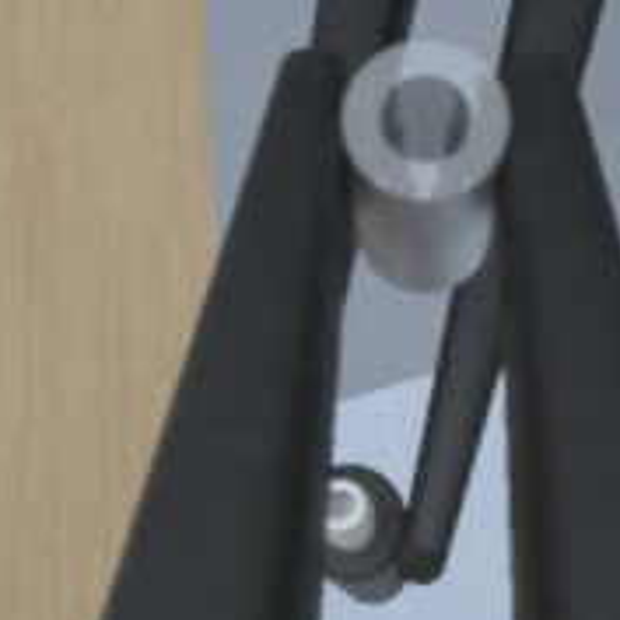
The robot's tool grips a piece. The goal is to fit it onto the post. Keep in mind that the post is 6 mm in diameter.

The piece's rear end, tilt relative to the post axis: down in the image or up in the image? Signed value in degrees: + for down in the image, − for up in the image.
0.0
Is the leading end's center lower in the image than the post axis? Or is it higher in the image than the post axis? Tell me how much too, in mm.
21.6 mm higher
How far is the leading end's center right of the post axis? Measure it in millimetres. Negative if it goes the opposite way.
8.3
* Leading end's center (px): (423, 228)
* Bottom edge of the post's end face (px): (340, 529)
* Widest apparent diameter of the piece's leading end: 132 px
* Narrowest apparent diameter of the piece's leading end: 128 px
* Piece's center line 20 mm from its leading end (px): (424, 166)
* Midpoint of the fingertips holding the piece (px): (425, 127)
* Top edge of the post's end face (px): (340, 480)
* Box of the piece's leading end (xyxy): [357, 165, 489, 293]
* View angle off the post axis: 5.1°
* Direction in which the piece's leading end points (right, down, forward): [0.04, 0.32, 0.95]
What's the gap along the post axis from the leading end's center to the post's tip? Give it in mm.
Can't tell exactly when looking along the axis: probably 14 to 32 mm. A look from the side would help.
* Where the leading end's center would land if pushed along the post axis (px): (422, 286)
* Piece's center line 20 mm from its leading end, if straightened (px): (424, 166)
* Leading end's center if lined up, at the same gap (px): (327, 481)
